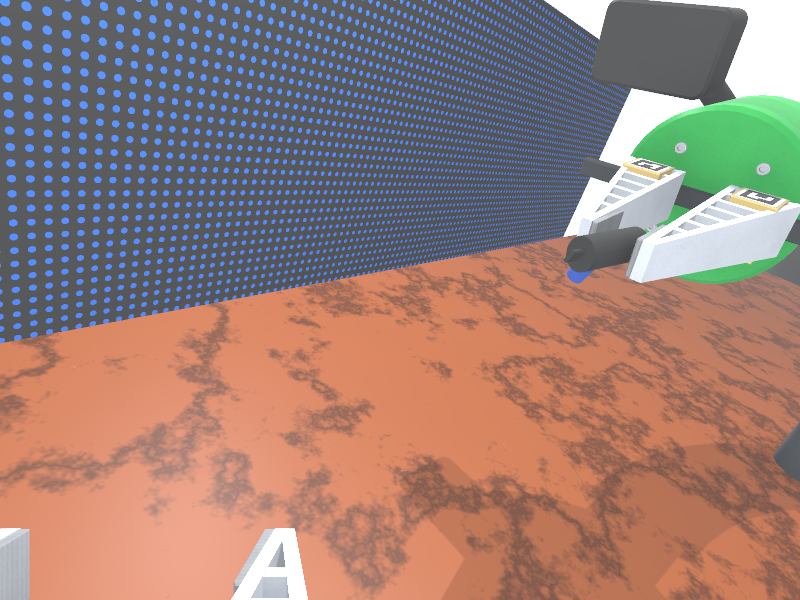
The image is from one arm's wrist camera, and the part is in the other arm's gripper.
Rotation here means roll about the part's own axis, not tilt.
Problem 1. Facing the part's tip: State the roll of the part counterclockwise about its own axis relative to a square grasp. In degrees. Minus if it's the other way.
-28

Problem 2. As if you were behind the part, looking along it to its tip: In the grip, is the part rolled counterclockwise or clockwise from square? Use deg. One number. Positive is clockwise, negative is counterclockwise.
-28

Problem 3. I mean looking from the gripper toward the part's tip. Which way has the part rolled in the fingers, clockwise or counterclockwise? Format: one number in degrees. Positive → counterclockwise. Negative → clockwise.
28

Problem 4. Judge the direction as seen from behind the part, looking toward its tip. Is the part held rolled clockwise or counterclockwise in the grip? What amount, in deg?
Counterclockwise, 28°

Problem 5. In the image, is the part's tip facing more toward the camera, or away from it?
Toward
